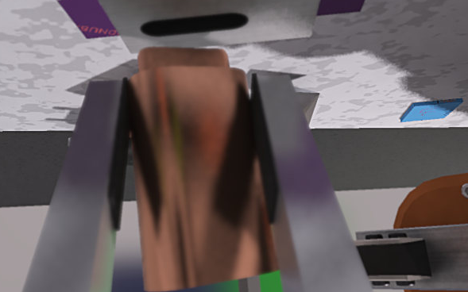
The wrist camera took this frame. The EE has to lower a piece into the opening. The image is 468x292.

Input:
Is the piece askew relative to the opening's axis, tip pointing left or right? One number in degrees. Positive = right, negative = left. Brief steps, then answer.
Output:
Tip at [183, 51]
30 mm back along its center line: [200, 183]
If it were straight, that would be at [189, 183]
The difference has a component of 10.9 px right
At about 4.78 px/mm, that's 10.9 / 4.78 = 2.3 mm
Its rear end leans asin(2.3 / 30) = 4° that way, so its tip points left
Answer: -4
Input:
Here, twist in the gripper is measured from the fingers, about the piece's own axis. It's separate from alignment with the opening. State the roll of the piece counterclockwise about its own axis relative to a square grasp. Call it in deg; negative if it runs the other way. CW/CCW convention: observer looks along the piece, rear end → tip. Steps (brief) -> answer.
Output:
Across its tip, its midline runs from [140, 50] to [223, 53]
Square in the fingers, that would run from [139, 57] to [227, 46]
So it's rolled about 22° clockwise
Answer: -22
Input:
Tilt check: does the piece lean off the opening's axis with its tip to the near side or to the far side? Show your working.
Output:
If it were straight, the piece would be seen about 66° from end-on
It's seen about 68° from end-on
Its rear end leans 68 - 66 = 2° to the far side, so its tip points to the near side
Answer: near side
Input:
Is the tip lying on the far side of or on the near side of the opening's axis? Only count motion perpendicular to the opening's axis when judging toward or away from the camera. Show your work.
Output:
Tip at [183, 51], opening at [194, 25]
Gap along the axis ≈ 5.2 mm
Pushed straight in, it lands at [182, 31]
Its miss has a component of 5.8 px to the far side
Scale that way ≈ 1.96 px/mm
Offset = 5.8 / 1.96 = 3.0 mm
Answer: far side
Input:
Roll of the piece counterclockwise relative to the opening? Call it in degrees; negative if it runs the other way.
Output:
-28
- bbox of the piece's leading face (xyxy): [137, 46, 227, 57]
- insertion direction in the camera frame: [-0.06, -0.93, 0.36]
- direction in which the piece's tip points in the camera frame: [-0.13, -0.94, 0.32]
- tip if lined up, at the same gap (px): [195, 46]
